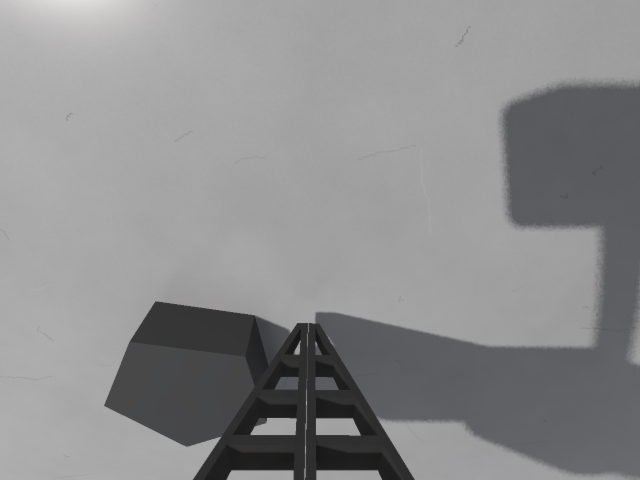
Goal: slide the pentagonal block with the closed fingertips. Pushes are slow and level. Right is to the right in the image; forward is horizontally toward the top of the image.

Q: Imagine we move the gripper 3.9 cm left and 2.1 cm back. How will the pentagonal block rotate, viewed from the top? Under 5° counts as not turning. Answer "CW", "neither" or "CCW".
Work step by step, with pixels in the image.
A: The push goes from (308, 328) to (219, 364).
In the image, it goes mostly left.
The center of mass is at (196, 375).
The push's line passes through the center of mass.
Pushing left, through the center of mass, slides it with almost no turn.
Answer: neither
